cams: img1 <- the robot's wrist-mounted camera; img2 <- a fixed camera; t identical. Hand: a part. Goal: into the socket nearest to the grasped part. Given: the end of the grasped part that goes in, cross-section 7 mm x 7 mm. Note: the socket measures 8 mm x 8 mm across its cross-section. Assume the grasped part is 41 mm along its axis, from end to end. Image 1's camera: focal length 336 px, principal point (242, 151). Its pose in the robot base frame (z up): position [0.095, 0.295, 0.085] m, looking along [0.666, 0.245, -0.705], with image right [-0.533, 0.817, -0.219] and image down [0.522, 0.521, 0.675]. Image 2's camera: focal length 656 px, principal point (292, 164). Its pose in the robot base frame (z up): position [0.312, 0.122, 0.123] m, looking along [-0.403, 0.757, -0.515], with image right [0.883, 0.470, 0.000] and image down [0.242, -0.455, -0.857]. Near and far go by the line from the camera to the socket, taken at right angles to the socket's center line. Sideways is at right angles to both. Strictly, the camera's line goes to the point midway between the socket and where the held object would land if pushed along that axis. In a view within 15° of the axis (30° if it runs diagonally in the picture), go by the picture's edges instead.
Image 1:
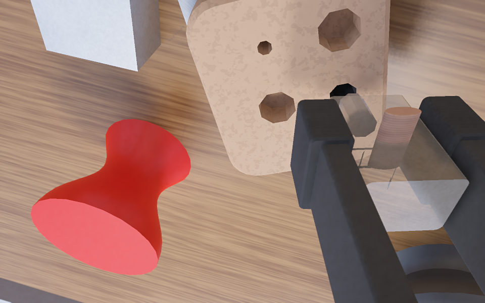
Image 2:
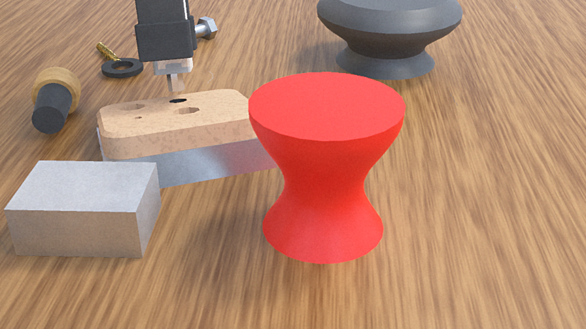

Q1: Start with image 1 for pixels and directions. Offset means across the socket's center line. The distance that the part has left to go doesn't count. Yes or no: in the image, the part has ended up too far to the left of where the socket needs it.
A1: No
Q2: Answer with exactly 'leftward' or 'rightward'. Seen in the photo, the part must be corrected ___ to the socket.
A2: leftward
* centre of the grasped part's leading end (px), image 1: (350, 103)
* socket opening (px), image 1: (343, 95)
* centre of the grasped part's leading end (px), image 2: (176, 90)
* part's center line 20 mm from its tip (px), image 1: (373, 145)
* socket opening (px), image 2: (178, 100)
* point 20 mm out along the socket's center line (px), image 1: (359, 135)
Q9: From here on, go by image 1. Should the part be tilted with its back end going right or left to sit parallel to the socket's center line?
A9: left
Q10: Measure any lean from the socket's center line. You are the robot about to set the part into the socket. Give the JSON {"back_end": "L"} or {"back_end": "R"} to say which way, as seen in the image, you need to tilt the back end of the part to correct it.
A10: {"back_end": "L"}
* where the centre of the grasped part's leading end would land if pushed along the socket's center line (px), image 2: (178, 100)
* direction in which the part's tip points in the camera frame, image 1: [-0.04, -0.65, 0.76]
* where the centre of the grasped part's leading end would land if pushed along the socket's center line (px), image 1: (347, 95)
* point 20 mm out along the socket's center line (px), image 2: (172, 57)
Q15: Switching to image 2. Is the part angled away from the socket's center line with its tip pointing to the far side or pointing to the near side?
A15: near side
